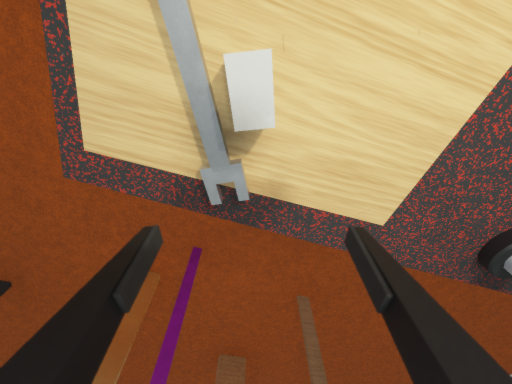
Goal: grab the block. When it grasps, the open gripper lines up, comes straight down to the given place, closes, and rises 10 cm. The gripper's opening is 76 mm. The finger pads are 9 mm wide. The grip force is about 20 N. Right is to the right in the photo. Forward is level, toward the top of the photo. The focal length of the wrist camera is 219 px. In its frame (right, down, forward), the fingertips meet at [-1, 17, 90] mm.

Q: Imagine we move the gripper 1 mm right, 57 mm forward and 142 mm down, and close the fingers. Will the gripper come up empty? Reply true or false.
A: false

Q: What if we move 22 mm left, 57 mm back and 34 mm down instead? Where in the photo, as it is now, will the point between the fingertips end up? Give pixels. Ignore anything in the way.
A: [221, 260]

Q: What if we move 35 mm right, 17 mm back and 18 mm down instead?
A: [321, 233]

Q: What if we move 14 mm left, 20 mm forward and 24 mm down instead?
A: [224, 163]

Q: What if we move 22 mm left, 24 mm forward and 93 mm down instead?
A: [222, 117]

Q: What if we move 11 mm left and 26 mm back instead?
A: [231, 273]

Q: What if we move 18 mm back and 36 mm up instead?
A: [254, 354]

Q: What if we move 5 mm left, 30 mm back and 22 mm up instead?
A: [241, 326]

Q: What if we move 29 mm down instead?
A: [254, 195]
